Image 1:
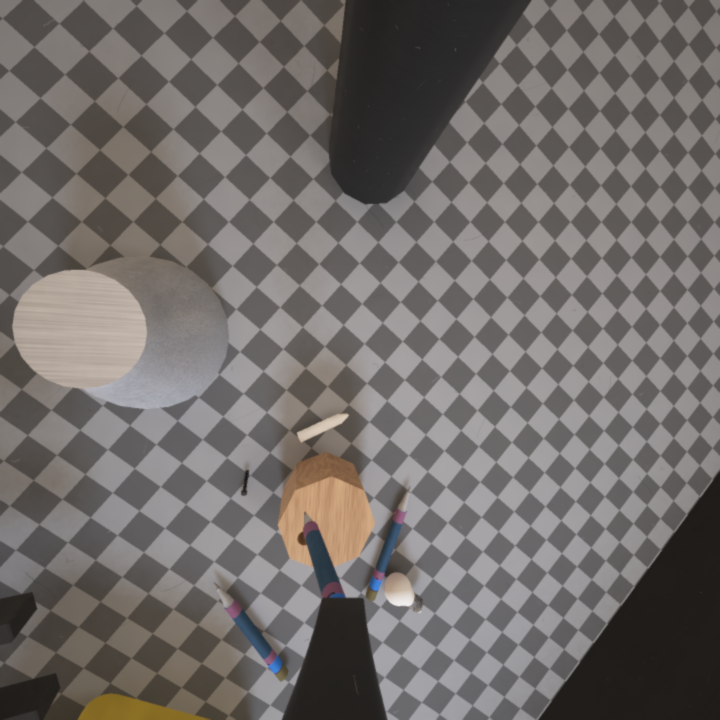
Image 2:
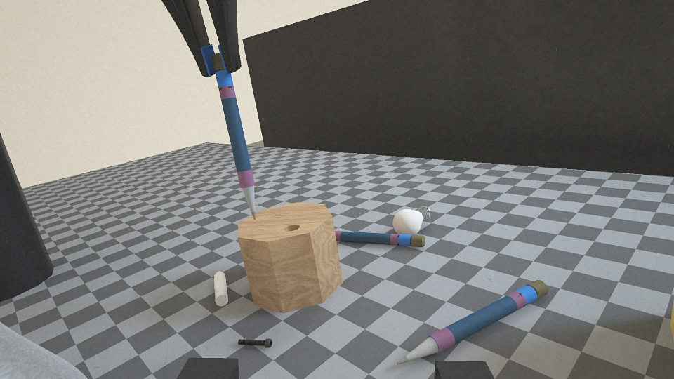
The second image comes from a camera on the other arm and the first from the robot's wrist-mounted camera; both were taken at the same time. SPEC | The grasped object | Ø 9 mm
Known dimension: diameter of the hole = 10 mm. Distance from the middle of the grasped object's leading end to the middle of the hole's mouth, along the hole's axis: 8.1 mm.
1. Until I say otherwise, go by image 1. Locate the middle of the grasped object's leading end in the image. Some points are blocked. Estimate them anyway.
[304, 512]
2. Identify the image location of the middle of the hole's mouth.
[304, 538]
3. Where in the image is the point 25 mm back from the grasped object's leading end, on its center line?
[311, 532]
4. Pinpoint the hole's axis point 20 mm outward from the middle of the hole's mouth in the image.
[304, 557]
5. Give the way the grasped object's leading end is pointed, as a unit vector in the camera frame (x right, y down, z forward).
[-0.32, 0.00, 0.95]
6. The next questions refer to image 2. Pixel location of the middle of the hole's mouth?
[291, 227]
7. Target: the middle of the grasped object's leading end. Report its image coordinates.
[254, 219]
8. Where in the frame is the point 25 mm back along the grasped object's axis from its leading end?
[246, 180]
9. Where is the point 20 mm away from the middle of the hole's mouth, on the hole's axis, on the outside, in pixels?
[285, 198]
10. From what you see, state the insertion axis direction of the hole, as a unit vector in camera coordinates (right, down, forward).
[0.14, 0.94, 0.30]
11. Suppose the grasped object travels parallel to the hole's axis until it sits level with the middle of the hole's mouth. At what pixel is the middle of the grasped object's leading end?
[257, 231]
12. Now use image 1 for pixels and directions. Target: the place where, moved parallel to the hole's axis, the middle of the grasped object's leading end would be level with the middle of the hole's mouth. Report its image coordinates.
[304, 505]
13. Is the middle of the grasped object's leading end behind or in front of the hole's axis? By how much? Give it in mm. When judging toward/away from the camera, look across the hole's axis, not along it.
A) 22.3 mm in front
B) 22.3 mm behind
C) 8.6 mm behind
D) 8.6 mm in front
A
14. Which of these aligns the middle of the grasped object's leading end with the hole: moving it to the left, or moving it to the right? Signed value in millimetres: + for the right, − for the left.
-0.2
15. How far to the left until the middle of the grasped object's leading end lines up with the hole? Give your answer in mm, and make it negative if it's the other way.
0.2
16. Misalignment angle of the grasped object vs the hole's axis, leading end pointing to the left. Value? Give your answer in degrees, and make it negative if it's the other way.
8.6
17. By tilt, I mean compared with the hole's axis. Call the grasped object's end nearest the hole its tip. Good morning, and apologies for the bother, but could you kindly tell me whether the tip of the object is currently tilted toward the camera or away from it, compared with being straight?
Away
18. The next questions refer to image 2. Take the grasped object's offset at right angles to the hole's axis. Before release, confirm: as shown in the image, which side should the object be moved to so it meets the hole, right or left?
Right
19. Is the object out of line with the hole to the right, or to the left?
left
